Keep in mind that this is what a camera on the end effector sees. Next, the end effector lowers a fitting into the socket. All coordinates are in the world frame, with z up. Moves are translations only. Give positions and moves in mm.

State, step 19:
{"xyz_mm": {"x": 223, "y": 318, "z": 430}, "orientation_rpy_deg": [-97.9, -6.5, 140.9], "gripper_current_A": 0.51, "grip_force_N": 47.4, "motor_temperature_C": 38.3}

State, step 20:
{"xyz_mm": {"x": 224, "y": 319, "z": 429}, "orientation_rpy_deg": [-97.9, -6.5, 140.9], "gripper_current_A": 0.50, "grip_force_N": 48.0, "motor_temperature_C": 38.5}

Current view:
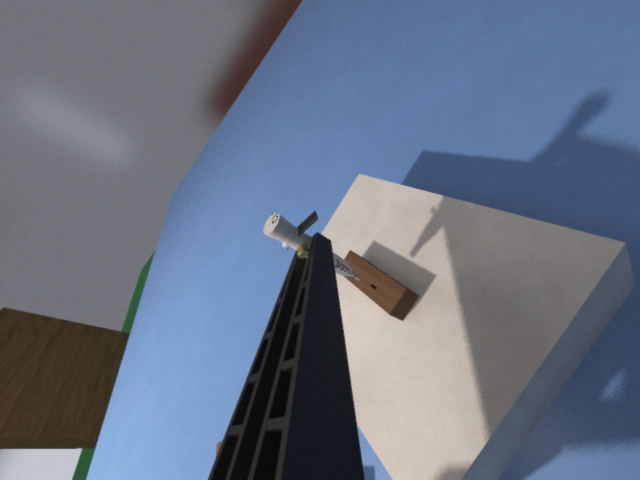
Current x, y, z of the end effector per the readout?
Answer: {"x": 224, "y": 319, "z": 429}
